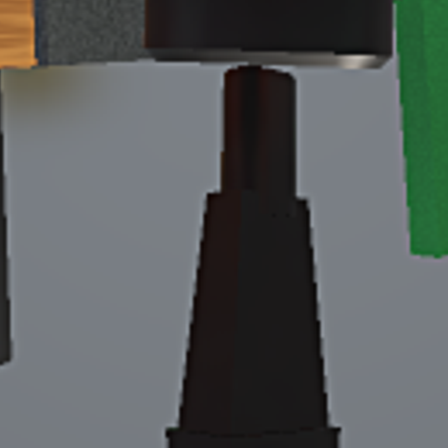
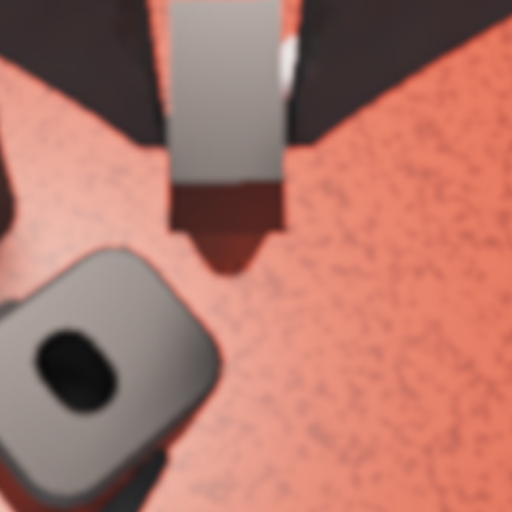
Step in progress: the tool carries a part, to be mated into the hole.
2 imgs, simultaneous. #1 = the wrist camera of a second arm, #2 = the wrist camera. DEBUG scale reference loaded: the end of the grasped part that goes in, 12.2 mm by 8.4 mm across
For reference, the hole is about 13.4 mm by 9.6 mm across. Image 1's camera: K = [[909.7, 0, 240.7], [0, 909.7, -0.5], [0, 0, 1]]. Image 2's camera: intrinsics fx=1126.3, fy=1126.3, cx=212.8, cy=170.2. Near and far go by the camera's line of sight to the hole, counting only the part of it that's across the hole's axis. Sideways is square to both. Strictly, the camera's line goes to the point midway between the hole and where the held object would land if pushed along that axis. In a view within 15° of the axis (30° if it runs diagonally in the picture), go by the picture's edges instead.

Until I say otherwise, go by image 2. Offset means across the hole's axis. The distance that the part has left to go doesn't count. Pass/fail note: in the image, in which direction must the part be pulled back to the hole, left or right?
Left
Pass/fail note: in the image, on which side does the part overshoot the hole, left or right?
Right
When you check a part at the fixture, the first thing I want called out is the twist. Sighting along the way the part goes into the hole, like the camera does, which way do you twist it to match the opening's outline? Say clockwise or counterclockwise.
counterclockwise
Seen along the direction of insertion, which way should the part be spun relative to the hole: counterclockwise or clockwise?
It should be spun counterclockwise.
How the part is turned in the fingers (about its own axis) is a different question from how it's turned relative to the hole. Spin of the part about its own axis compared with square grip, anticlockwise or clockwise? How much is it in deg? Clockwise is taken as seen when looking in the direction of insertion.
0°
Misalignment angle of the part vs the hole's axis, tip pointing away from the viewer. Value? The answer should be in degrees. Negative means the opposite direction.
14
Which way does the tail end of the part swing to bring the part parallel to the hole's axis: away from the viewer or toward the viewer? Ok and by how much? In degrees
Away, 14°
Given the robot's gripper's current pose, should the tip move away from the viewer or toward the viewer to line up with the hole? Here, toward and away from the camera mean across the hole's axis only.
Toward
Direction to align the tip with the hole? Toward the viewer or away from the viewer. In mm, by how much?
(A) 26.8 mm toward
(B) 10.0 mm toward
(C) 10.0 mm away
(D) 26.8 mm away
A
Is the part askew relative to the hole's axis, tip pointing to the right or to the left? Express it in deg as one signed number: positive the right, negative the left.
7
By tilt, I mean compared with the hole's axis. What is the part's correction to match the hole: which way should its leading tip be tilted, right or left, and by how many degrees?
Left, 7 degrees
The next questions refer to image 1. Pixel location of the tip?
[259, 74]
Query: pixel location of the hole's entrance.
[268, 65]
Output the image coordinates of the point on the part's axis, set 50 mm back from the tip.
[255, 430]
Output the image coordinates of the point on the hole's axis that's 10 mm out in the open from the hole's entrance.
[265, 147]
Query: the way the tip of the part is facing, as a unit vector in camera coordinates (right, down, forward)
[0.02, -0.94, 0.33]
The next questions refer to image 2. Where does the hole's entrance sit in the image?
[76, 370]
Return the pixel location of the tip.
[227, 238]
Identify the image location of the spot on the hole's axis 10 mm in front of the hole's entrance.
[82, 349]
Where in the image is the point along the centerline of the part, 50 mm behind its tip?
[226, 135]
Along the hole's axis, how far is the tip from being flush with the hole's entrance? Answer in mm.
1.5 mm
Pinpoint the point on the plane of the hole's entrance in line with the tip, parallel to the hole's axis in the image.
[225, 242]
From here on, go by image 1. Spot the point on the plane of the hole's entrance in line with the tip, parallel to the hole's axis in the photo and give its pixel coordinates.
[260, 64]
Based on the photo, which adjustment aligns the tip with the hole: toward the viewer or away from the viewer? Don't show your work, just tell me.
Toward
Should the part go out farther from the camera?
No
